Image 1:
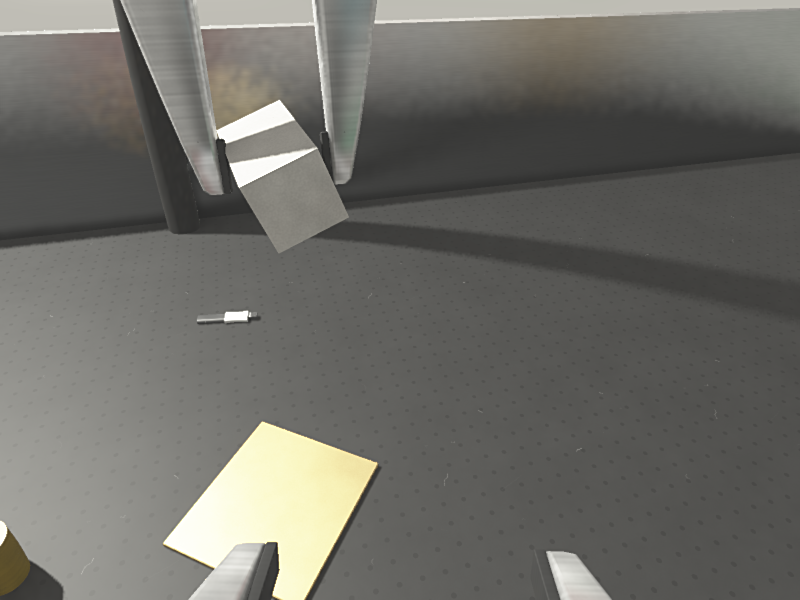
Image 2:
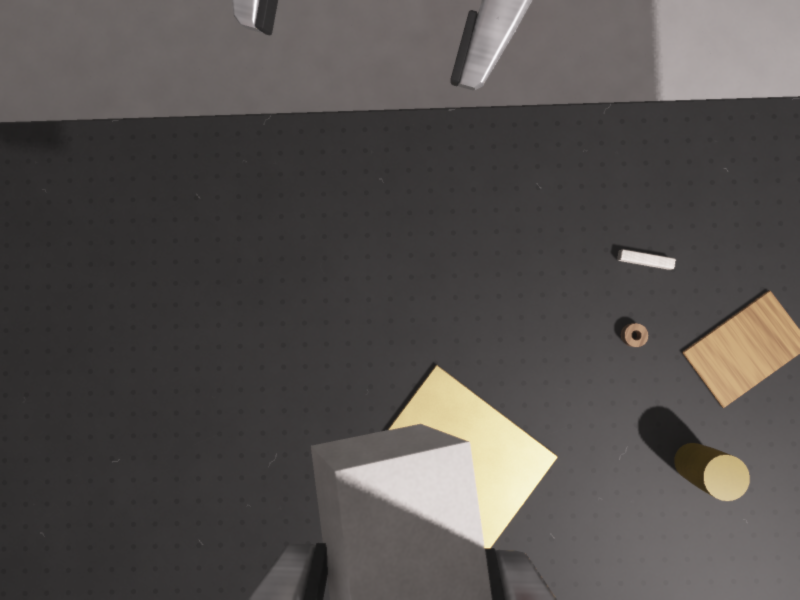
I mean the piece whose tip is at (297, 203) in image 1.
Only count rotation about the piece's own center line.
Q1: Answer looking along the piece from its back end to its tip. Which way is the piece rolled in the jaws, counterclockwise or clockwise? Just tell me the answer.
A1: clockwise
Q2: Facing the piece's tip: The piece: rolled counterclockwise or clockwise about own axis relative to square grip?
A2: counterclockwise
